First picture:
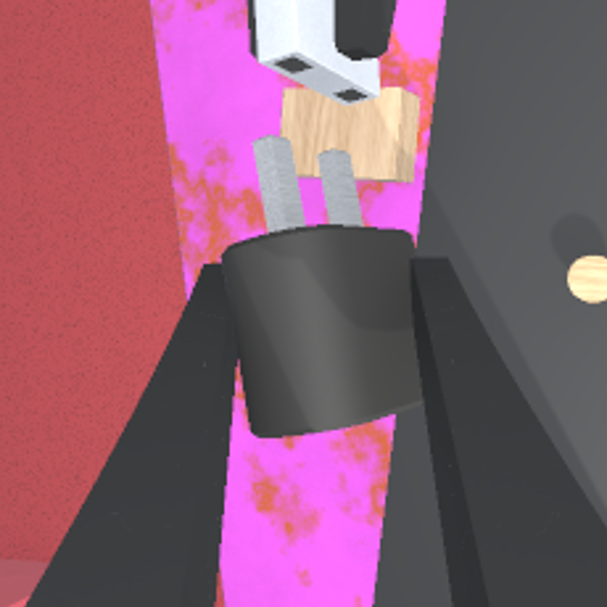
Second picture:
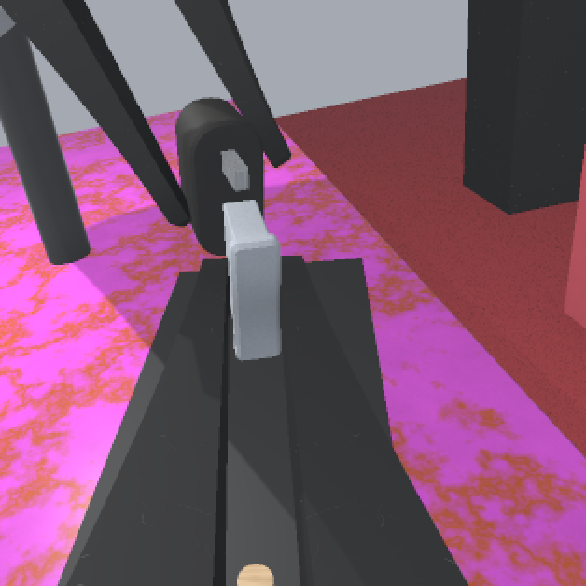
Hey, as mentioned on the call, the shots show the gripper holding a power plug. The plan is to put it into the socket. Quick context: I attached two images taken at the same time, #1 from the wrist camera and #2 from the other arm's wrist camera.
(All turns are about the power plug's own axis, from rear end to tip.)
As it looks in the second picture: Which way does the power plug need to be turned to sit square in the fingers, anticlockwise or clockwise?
Anticlockwise
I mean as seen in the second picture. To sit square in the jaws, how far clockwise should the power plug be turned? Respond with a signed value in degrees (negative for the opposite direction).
-31.0
